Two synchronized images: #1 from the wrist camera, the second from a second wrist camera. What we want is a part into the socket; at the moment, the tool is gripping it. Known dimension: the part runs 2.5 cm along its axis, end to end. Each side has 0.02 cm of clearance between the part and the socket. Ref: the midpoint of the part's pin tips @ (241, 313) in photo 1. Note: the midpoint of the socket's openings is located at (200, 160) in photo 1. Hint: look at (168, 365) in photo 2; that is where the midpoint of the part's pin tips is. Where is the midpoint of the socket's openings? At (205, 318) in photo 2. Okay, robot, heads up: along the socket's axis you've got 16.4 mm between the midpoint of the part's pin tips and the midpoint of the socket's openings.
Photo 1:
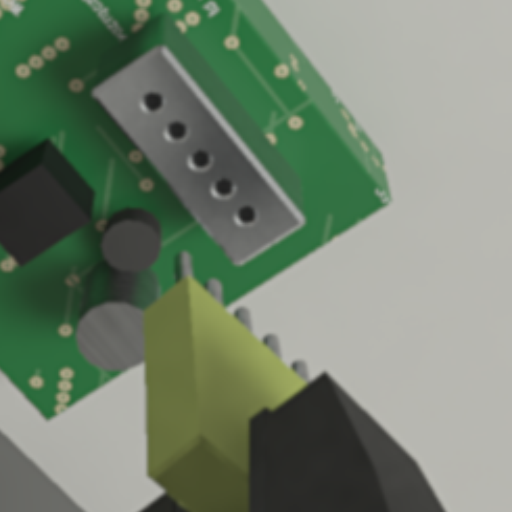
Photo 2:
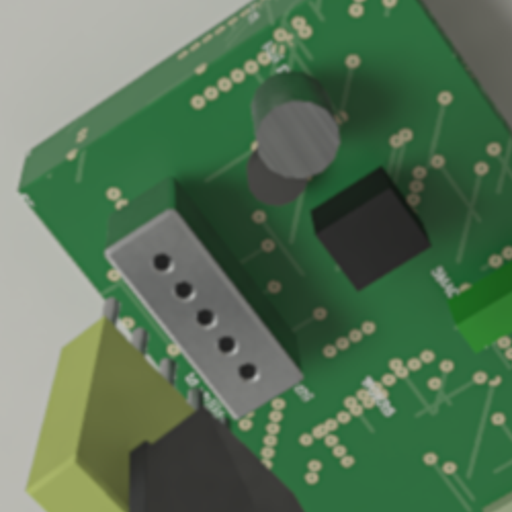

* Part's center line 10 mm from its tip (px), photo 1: (252, 392)
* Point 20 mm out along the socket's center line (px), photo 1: (196, 286)
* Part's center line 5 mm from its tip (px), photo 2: (164, 399)
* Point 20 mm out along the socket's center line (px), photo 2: (211, 444)
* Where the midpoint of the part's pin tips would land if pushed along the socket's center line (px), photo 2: (168, 270)
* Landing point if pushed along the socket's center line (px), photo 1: (239, 209)

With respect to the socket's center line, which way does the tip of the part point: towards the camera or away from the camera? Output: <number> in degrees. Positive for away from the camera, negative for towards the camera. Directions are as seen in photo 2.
0.2

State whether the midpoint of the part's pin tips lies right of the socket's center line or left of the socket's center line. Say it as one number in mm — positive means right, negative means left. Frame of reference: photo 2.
-3.3

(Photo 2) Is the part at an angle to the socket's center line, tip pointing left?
No

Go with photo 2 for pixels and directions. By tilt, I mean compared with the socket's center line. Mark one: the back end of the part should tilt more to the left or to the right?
right

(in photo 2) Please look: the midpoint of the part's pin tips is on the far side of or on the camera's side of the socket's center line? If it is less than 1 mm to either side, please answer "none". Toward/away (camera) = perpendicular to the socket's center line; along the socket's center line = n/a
Camera's side

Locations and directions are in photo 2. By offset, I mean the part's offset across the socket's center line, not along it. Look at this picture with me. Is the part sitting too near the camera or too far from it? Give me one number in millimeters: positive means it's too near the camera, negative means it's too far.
+5.1 mm
